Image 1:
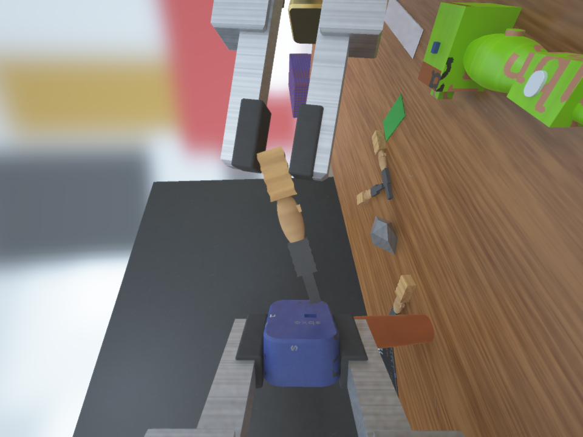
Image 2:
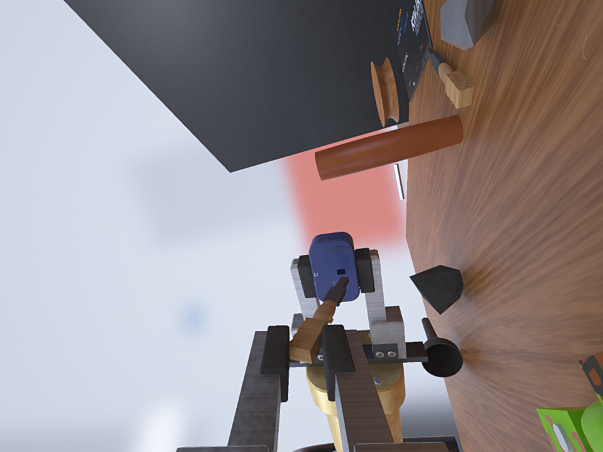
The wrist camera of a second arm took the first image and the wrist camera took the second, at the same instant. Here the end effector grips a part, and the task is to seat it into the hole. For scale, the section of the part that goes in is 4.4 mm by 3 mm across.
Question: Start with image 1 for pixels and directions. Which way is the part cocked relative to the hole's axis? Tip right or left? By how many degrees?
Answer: right, 16.7 degrees
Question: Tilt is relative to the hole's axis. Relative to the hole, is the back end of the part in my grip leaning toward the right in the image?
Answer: No
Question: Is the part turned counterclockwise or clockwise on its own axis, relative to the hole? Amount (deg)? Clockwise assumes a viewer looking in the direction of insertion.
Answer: Unclear from this view: somewhere between 10.0 degrees clockwise and 25.0 degrees counterclockwise. A closer look or another angle would help.
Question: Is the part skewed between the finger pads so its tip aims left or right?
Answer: right
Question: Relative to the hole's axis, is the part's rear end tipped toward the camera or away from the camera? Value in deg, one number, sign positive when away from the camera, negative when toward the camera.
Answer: -2.4
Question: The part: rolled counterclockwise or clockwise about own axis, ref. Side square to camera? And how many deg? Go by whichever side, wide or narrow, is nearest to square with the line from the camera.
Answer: Hard to tell from this view: somewhere between 36.0 degrees clockwise and 7.0 degrees counterclockwise. I'd look again from closer, or from another side.
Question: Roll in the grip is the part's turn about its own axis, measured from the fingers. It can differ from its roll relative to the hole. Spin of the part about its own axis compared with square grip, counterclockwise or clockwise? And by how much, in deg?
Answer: Unclear from this view: probably between 2.0 degrees counterclockwise and 37.0 degrees counterclockwise. A closer look or another angle would help.
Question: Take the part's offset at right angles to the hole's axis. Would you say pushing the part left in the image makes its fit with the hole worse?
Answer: No
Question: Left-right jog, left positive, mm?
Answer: 2.3 mm
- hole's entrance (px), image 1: [310, 315]
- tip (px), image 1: [316, 301]
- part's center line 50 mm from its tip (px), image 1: [279, 183]
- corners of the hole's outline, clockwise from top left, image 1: [304, 314], [316, 314], [316, 317], [304, 317]
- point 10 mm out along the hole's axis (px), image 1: [310, 291]
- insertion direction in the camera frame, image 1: [0.00, 1.00, 0.04]
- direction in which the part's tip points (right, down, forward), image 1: [0.29, 0.95, 0.06]
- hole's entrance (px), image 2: [341, 272]
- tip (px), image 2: [345, 278]
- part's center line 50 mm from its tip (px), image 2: [312, 333]
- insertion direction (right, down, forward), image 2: [0.15, -0.28, 0.95]
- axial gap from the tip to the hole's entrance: 6.5 mm
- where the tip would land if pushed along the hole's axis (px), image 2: [345, 274]
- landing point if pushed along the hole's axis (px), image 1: [316, 317]
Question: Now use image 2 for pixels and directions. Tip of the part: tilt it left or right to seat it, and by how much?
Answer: Left by 16.4°
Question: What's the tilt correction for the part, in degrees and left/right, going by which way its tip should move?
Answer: 16.4° left
